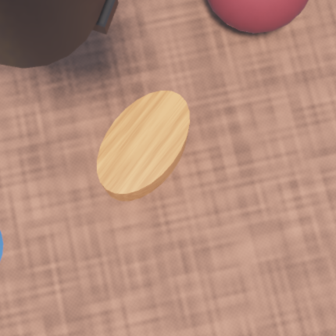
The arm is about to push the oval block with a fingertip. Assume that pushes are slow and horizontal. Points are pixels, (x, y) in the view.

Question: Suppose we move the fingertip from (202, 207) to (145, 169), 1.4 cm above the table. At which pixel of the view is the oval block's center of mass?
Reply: (144, 147)

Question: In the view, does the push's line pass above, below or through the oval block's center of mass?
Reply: Below it

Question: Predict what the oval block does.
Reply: It slides, and turns clockwise by about 20° (seen from above).
